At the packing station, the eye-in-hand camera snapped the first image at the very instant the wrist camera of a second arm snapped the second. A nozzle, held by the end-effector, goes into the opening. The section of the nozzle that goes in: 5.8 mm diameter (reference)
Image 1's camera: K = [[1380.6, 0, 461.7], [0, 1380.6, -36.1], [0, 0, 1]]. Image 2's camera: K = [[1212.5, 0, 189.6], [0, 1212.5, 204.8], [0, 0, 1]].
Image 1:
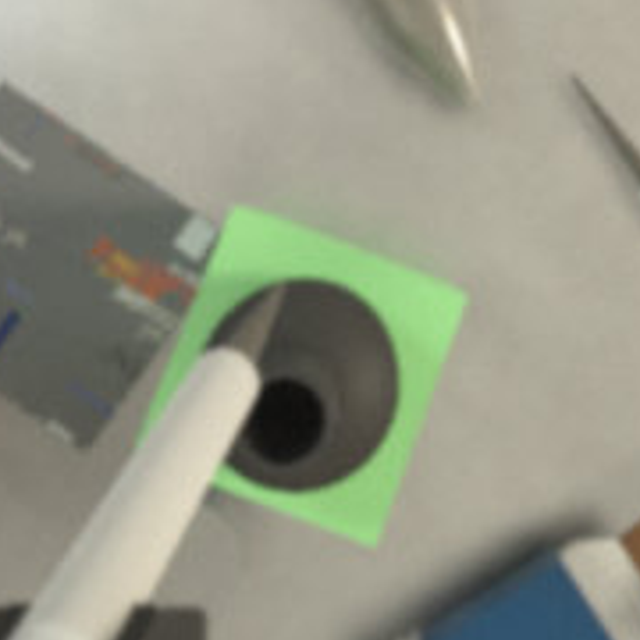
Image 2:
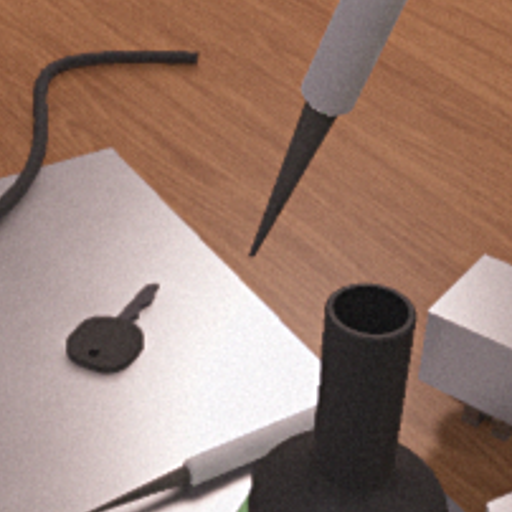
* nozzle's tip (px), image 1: (281, 284)
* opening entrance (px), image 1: (283, 421)
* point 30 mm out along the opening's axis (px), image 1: (271, 451)
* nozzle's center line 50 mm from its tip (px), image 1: (197, 426)
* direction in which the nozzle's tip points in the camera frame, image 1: [0.07, -0.10, 0.99]
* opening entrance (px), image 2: (370, 309)
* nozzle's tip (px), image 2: (251, 255)
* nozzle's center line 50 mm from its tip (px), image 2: (359, 29)
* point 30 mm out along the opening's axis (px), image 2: (388, 165)
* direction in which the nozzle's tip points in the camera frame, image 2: [-0.28, 0.69, 0.67]
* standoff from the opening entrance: 10.0 mm
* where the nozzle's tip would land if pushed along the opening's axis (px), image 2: (249, 300)
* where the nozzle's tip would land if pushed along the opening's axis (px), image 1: (285, 282)
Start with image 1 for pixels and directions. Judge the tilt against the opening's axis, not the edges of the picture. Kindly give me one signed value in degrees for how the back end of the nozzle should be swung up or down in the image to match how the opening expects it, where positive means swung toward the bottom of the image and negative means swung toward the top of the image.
-17°
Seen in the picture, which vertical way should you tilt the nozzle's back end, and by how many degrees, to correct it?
Up, 17°
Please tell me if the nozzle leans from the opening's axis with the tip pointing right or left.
right
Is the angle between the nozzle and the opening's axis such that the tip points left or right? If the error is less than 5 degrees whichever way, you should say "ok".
right
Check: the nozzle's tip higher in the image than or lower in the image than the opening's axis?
higher
